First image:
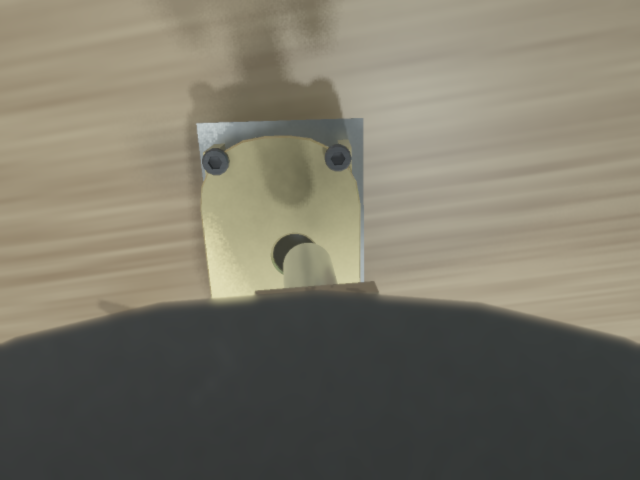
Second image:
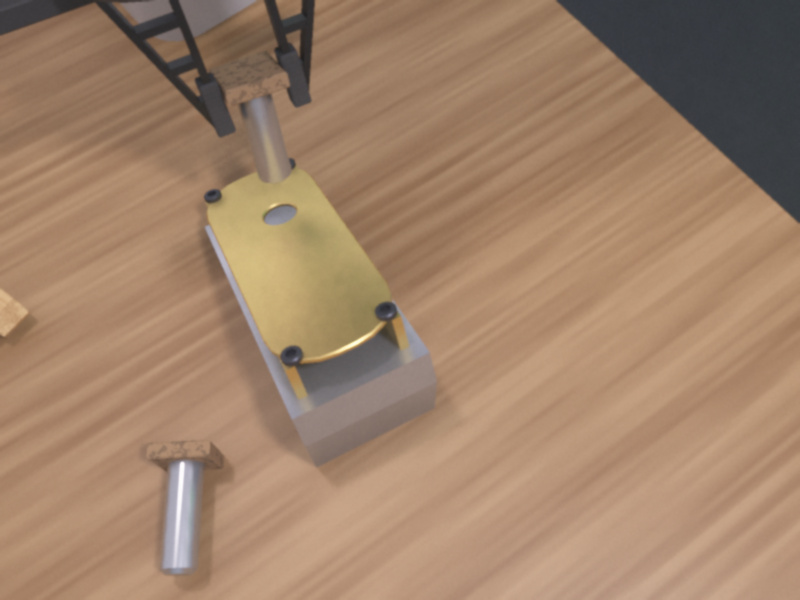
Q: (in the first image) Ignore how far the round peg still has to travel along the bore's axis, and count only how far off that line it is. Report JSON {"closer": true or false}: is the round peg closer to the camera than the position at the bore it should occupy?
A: {"closer": true}
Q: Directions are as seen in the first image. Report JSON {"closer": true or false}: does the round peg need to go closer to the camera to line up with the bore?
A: {"closer": false}
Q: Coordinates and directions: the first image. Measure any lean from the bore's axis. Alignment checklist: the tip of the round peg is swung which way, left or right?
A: left
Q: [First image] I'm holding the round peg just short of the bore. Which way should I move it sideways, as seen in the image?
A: Left.
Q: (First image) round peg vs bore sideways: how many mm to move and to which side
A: 3 mm, left
